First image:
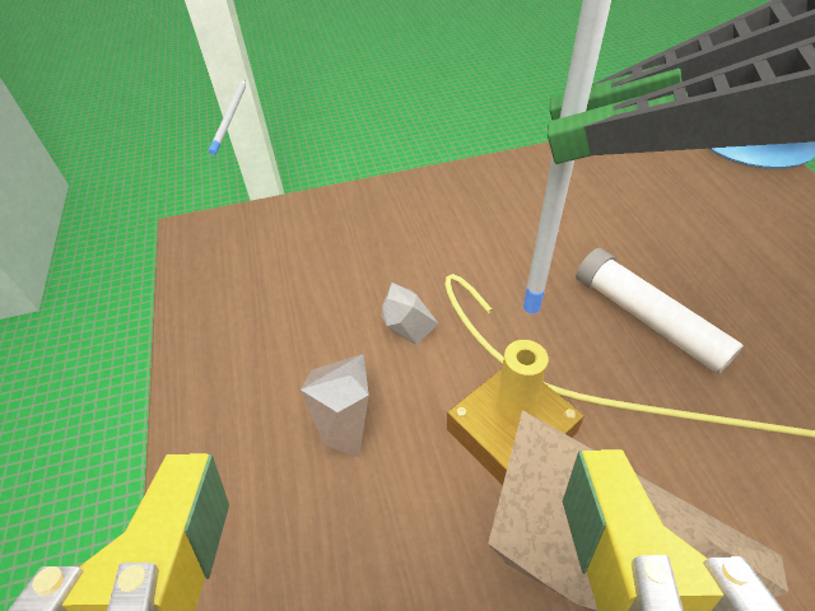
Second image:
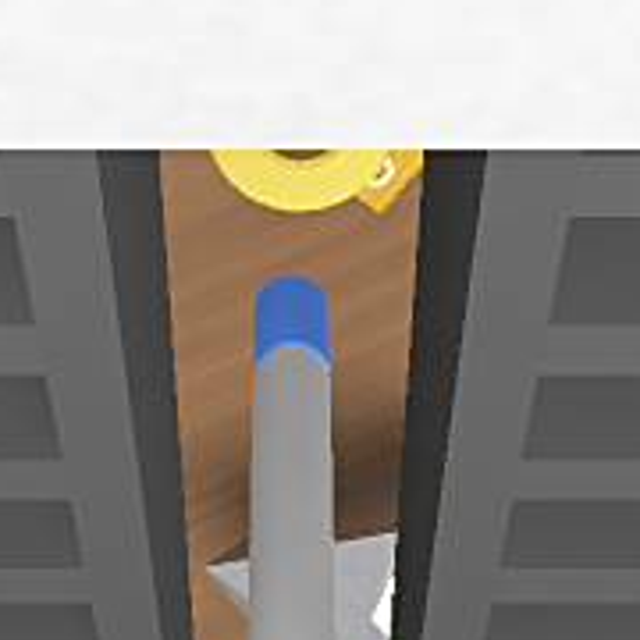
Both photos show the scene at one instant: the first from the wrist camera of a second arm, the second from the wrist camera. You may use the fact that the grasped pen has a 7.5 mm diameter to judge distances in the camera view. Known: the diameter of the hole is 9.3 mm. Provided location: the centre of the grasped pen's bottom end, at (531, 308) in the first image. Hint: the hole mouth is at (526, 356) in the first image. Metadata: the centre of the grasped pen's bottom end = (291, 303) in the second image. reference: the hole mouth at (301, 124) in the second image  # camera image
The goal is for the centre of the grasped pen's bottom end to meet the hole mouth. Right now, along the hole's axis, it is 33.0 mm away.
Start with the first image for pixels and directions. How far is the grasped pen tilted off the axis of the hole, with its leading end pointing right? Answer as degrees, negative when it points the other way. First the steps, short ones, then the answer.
Leading end at (531, 308)
50 mm back along its center line: (550, 219)
If it were straight, that would be at (549, 222)
The difference has a component of 0.2 px right
At about 2.73 px/mm, that's 0.2 / 2.73 = 0.1 mm
Its back end leans asin(0.1 / 50) = 0° that way
=> 0
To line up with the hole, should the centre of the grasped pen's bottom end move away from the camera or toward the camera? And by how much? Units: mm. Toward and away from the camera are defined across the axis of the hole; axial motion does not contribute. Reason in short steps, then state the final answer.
The first image: leading end at (531, 308), hole at (526, 356)
The second image: leading end at (291, 303), hole at (301, 124)
Let g be the gap along the axis, d the offset away from the first image's camera, and s the offset to the right in the first image
s ≈ -2.3 mm
In the first image it looks 21.2 mm out along the axis: 0.59 g + 0.81 d + 0.01 s = 21.2
In the second image it looks -2.4 mm across the axis (right is positive): -0.99 d + 0.17 s = -2.4
Solving: g = 33.2 mm, d = 2.0 mm
=> Toward, 2.0 mm
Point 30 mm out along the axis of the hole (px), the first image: (534, 317)
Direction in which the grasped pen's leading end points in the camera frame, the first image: [0.03, 0.68, 0.74]
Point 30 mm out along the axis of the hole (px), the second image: (312, 268)
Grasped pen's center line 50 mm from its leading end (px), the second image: (291, 614)
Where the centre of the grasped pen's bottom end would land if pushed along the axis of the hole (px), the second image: (280, 143)
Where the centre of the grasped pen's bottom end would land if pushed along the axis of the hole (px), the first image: (522, 352)
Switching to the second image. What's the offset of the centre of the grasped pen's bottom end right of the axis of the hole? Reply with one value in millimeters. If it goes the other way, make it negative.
-2.4
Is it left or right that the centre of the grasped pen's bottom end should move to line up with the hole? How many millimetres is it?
Right, 2.4 mm
